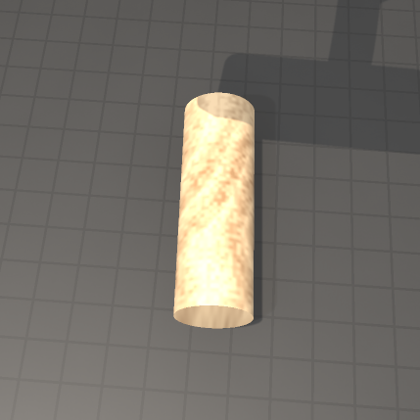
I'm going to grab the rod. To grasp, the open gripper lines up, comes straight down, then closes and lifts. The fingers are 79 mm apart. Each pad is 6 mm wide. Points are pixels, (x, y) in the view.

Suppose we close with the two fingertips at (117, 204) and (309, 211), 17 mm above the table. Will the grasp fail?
No
